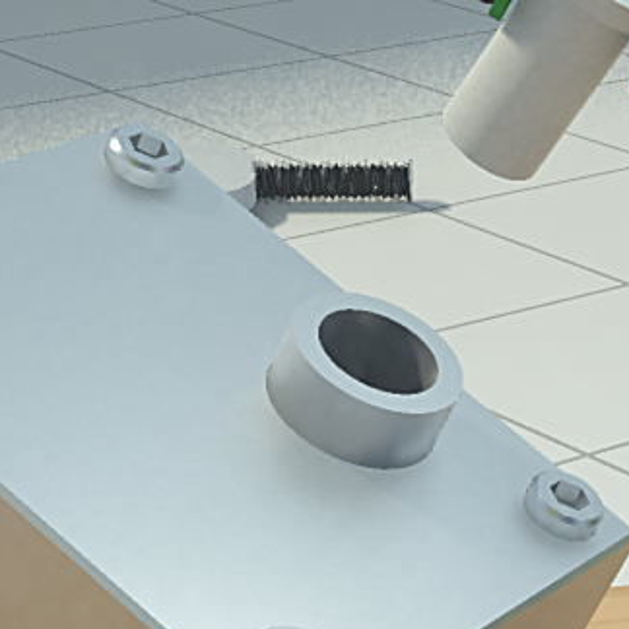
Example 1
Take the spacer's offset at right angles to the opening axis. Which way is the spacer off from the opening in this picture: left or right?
right

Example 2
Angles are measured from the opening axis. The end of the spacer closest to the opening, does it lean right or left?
It leans left.

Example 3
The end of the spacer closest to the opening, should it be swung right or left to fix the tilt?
It should be swung right.

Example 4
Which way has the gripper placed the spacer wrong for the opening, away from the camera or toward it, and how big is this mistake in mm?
Away from the camera, 4 mm.
